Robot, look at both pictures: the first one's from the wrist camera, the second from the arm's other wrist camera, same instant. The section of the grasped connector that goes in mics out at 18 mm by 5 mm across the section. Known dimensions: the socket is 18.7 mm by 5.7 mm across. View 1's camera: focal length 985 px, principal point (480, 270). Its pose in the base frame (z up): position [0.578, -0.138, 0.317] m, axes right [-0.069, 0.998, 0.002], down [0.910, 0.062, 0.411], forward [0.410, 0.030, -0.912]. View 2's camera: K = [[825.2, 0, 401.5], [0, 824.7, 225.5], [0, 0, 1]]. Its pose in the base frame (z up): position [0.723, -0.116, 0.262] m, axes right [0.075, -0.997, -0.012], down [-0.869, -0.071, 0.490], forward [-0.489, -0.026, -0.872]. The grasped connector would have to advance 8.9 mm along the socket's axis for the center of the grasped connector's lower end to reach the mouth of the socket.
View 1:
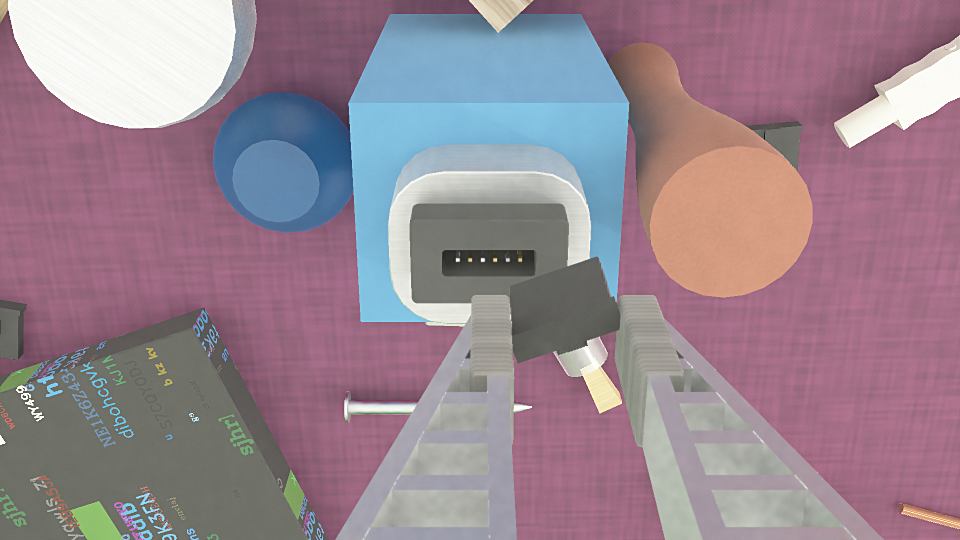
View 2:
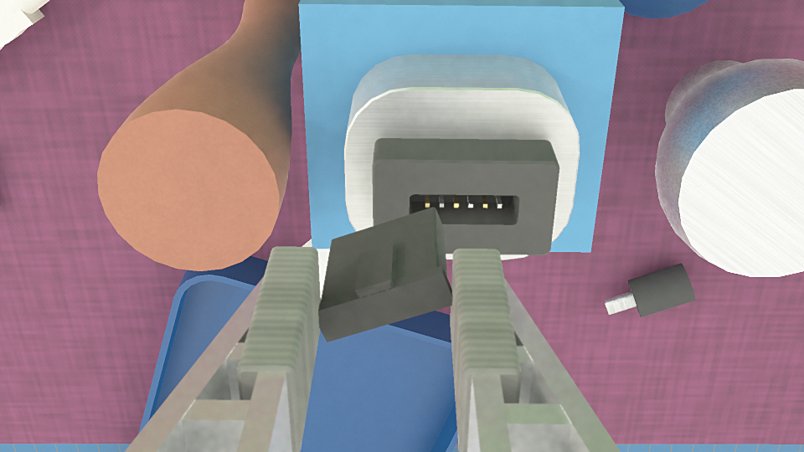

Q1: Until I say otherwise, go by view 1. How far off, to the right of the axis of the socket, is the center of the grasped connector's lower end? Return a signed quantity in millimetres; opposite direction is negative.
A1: 13
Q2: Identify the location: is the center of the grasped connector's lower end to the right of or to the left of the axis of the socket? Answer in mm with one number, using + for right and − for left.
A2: 13
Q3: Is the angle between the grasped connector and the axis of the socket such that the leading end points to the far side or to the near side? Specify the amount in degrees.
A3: 0°
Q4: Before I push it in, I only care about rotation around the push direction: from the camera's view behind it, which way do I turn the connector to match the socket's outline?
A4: Clockwise
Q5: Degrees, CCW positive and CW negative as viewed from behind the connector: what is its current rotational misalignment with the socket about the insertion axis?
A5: 21°
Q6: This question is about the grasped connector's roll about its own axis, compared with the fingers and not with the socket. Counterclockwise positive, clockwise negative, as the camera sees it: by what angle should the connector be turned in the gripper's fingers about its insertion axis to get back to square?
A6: -21°
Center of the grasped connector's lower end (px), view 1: (556, 281)
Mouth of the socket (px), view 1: (489, 263)
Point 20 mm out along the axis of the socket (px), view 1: (490, 308)
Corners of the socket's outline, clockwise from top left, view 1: (441, 249), (536, 249), (535, 276), (442, 276)
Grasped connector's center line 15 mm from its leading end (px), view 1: (563, 317)
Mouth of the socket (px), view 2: (464, 209)
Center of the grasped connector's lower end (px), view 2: (387, 235)
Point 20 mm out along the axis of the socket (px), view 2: (471, 272)
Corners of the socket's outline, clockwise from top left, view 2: (409, 194), (520, 195), (517, 225), (409, 223)
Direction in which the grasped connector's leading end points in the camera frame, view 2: [0.01, -0.49, 0.87]
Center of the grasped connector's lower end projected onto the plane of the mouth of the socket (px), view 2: (389, 209)
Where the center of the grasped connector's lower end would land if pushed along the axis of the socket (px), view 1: (553, 262)
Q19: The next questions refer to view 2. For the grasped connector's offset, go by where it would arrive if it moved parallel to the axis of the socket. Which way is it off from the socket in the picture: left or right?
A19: Left
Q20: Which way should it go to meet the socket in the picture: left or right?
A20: Right
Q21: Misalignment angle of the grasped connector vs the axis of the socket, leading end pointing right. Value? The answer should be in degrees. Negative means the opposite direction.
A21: 0
